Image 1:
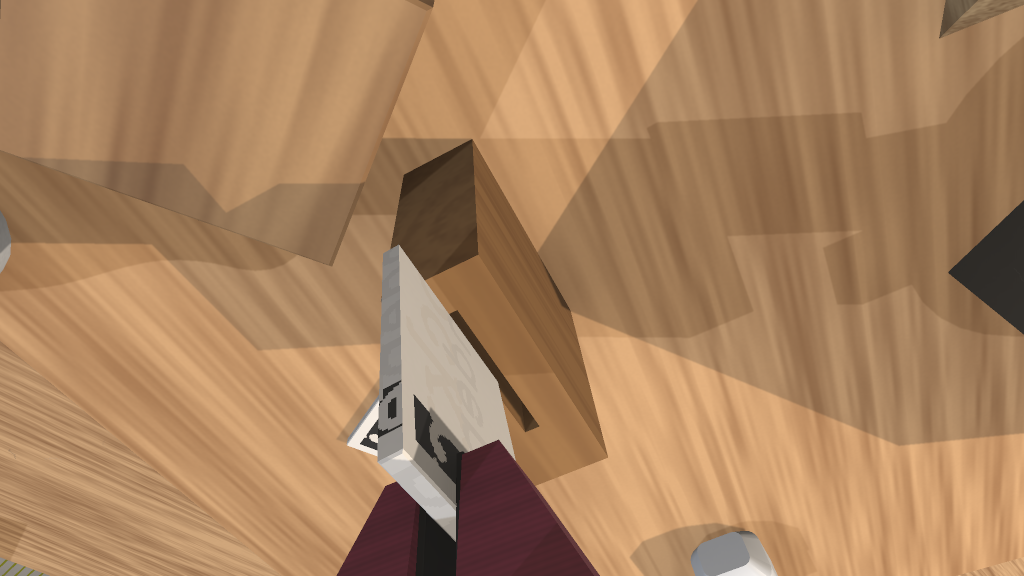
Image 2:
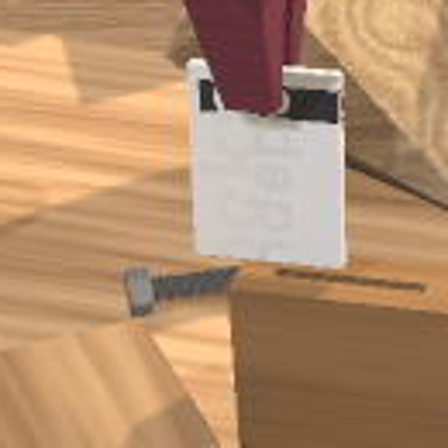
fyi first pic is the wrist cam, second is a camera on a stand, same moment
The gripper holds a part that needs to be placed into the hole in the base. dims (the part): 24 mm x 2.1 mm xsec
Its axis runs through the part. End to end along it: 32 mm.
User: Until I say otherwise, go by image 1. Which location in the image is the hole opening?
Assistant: [493, 375]
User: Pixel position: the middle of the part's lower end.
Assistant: [444, 321]
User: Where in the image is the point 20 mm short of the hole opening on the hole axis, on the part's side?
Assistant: [502, 498]
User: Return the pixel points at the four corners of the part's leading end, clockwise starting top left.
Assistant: [383, 252], [398, 243], [497, 381], [483, 388]
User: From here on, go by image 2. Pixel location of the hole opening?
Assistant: [349, 280]
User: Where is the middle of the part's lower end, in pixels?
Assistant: [270, 259]
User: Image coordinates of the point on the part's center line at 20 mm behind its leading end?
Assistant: [266, 140]
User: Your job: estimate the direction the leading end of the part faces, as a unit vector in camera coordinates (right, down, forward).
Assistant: [0.02, 0.88, 0.48]
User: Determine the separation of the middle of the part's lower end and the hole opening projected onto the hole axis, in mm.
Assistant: 2.3 mm
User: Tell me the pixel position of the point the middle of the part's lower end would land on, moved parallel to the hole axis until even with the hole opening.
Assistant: [270, 272]
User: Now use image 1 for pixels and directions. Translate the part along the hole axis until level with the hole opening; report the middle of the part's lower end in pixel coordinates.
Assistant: [445, 311]
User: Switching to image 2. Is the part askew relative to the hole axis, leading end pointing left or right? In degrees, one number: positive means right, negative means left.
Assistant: -2
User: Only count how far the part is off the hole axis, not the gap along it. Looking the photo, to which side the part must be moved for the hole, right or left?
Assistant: Right
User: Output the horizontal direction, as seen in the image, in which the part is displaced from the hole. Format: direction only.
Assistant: left
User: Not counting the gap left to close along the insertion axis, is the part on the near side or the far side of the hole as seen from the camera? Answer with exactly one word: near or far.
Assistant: far
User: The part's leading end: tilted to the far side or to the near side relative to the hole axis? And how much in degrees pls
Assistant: near side, 6 degrees
